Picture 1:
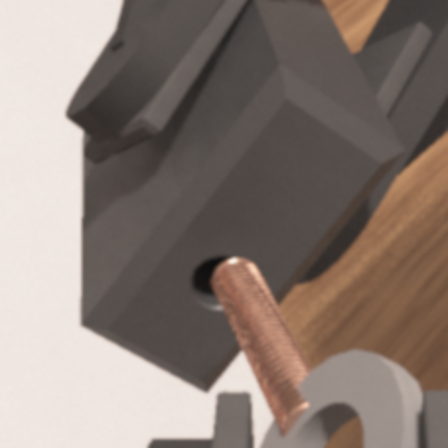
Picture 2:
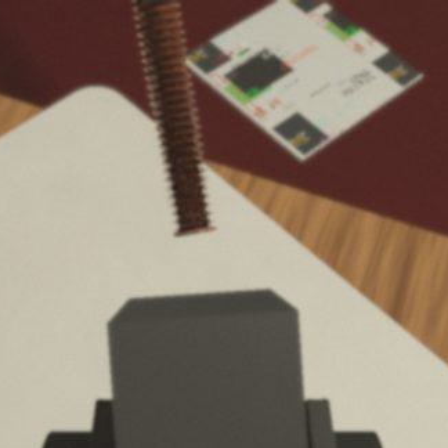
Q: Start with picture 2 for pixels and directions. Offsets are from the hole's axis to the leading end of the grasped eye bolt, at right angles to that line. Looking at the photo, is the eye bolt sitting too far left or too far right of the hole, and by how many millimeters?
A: Too far right, 1 mm
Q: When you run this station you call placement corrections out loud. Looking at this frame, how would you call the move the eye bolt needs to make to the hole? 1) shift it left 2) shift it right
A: 1
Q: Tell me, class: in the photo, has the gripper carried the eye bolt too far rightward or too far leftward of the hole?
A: It has carried it too far rightward.
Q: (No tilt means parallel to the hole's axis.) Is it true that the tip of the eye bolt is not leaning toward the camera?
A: Yes
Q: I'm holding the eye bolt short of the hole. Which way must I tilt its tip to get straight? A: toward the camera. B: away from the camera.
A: A
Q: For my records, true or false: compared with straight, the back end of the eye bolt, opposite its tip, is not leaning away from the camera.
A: True
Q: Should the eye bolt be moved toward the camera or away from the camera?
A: away from the camera
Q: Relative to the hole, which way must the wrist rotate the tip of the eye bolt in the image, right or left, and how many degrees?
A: Left, 6 degrees
